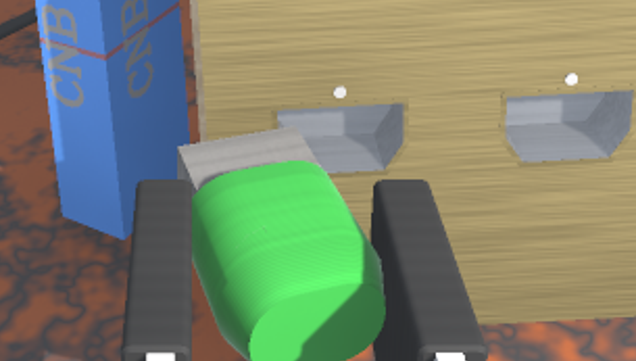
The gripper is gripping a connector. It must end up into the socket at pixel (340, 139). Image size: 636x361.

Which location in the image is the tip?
[236, 165]

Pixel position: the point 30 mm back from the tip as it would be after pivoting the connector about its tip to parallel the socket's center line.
[244, 300]

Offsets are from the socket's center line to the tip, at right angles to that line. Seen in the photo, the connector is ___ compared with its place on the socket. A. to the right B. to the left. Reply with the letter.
B

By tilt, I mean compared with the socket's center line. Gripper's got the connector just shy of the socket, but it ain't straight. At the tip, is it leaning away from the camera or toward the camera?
Toward

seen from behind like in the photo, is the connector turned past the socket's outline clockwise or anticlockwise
clockwise

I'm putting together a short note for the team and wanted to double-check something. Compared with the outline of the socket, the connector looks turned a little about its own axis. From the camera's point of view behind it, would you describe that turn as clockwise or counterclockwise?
Clockwise

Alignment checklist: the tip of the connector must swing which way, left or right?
right

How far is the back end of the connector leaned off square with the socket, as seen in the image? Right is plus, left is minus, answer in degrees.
16°
